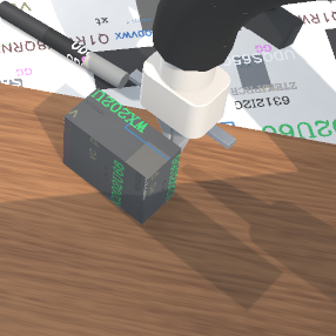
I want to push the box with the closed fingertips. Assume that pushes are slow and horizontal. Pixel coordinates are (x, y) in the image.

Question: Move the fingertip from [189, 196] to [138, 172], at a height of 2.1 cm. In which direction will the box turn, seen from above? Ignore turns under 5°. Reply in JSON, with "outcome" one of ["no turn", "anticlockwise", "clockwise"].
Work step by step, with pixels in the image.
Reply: In the image, it goes mostly left.
The center of mass is at [119, 155]. Projected to the push's height, it's at [119, 164].
The push's line passes through the center of mass.
Pushing left, through the center of mass, slides it with almost no turn.
Answer: {"outcome": "no turn"}
